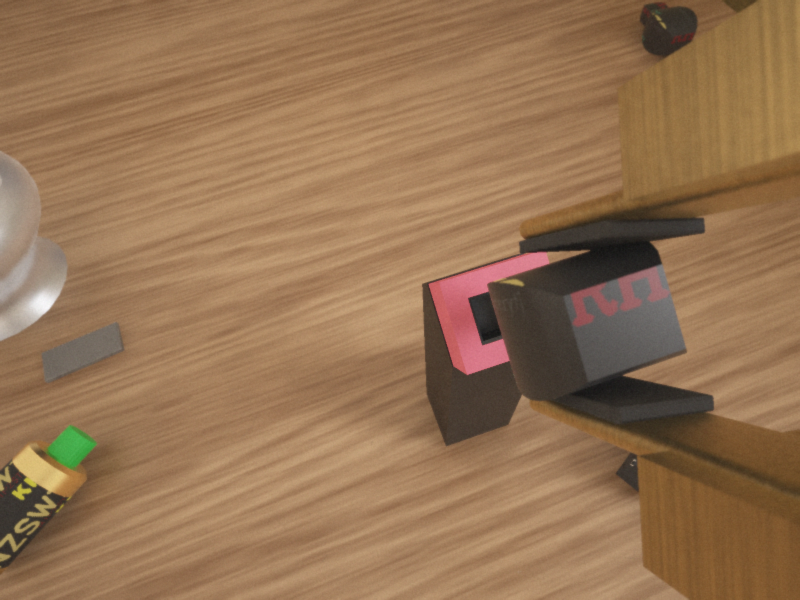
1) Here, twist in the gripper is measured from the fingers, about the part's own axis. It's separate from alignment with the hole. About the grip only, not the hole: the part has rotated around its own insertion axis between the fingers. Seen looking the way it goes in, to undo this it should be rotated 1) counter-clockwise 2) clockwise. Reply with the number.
2
